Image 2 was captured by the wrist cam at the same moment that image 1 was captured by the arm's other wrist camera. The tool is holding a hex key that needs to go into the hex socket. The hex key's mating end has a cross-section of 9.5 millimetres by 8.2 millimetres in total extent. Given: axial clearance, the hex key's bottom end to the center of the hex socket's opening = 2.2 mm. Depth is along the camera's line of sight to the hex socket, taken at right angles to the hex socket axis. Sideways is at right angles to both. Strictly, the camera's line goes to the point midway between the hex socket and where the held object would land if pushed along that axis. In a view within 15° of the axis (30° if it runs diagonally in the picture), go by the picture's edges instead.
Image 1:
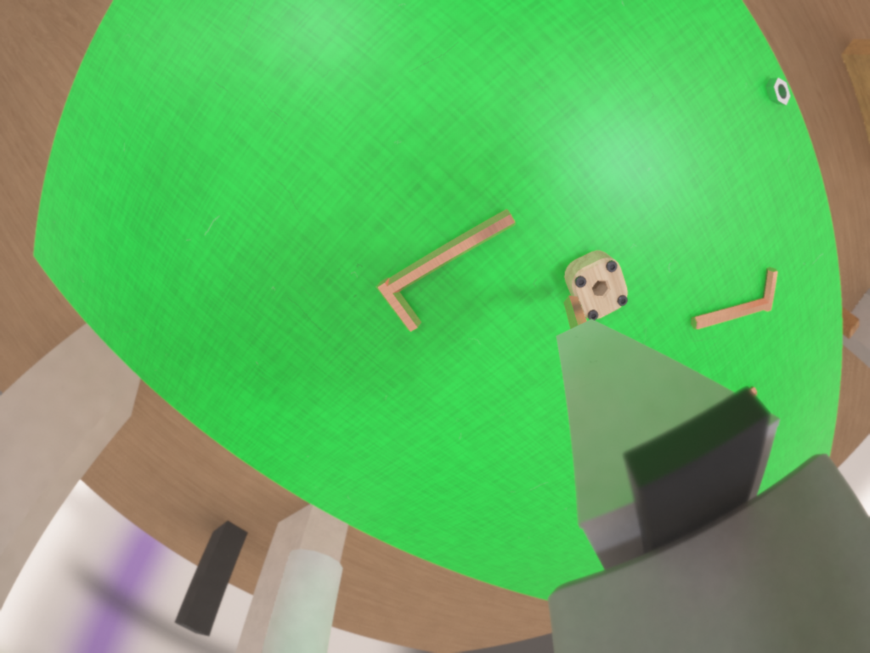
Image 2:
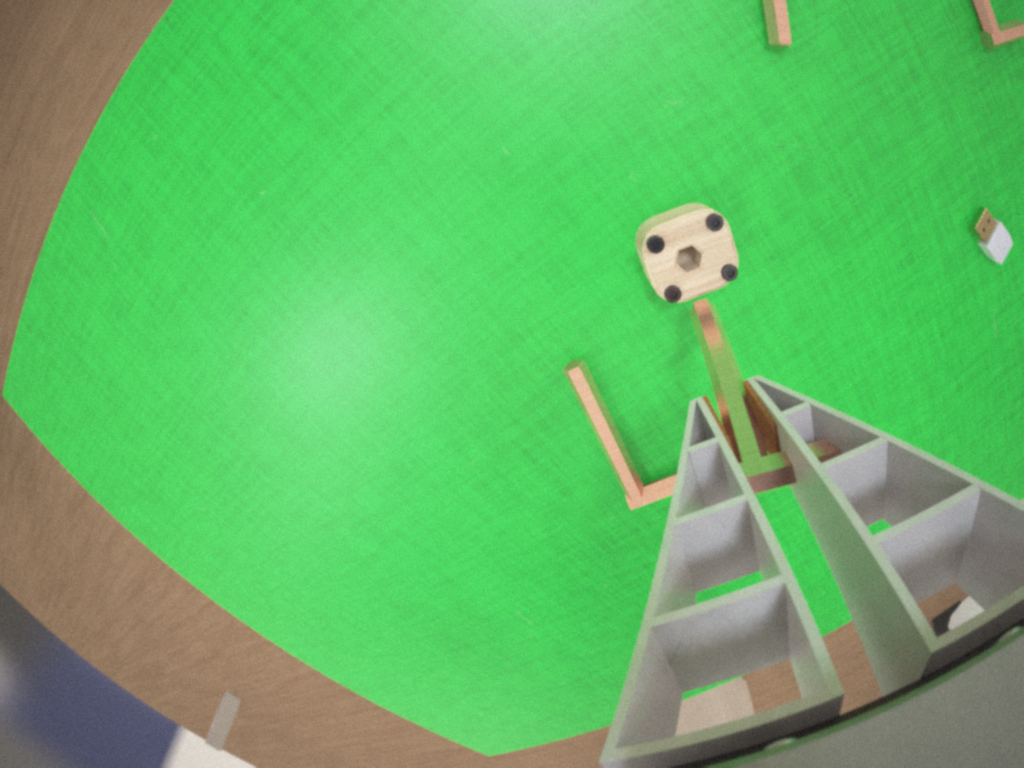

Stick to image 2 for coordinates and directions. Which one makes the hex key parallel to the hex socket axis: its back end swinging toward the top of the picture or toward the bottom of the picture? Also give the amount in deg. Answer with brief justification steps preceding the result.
Tip at (702, 308)
50 mm back along its center line: (733, 402)
If it were straight, that would be at (752, 374)
The difference has a component of 31.2 px toward the bottom of the picture
At about 3.24 px/mm, that's 31.2 / 3.24 = 9.6 mm
Its back end leans asin(9.6 / 50) = 11° that way, so its tip points toward the top of the picture
Final answer: 11 deg up
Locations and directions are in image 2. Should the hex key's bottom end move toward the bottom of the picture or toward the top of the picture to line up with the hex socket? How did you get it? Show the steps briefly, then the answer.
Tip at (702, 308), hex socket at (690, 259)
Gap along the axis ≈ 2.2 mm
Pushed straight in, it lands at (700, 306)
Its miss has a component of 46.3 px toward the bottom of the picture
Scale that way ≈ 2.69 px/mm
Offset = 46.3 / 2.69 = 17.2 mm
Final answer: up
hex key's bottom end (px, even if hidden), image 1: (571, 302)
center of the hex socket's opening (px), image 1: (600, 289)
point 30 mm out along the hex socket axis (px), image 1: (623, 314)
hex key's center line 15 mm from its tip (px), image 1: (575, 314)
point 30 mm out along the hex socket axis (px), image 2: (717, 286)
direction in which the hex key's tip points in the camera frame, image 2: [0.11, -0.64, 0.76]
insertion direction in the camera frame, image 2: [0.04, -0.48, 0.88]
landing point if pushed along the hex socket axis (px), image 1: (570, 301)
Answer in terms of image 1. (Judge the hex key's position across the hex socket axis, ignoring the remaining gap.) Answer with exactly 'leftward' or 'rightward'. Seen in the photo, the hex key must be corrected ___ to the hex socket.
rightward
